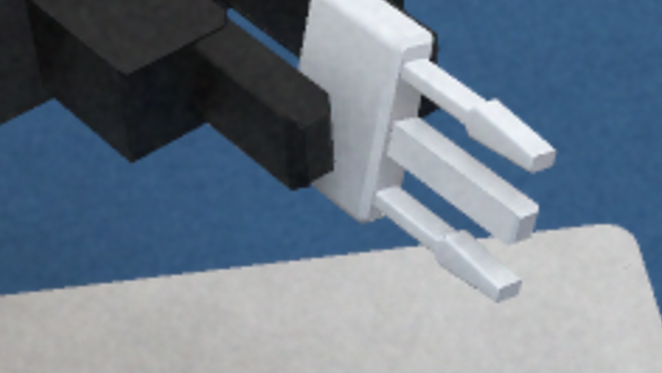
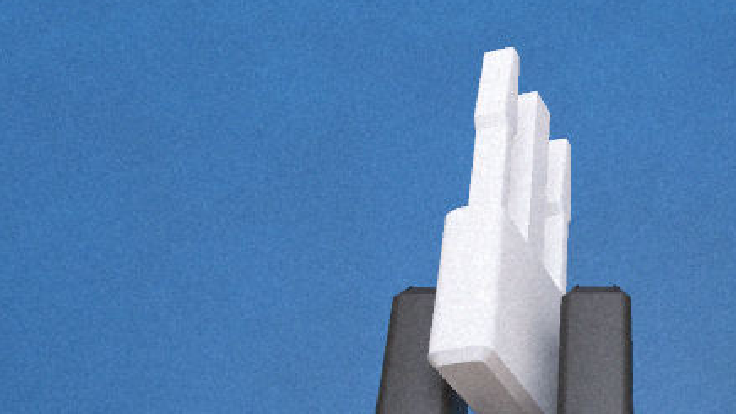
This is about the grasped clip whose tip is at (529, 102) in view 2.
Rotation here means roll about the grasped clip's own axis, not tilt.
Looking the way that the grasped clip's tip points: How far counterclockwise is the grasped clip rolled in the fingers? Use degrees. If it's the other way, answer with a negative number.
16
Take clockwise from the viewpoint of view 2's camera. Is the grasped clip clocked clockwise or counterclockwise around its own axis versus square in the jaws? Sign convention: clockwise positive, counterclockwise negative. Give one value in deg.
-16
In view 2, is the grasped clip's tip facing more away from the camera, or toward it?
Away
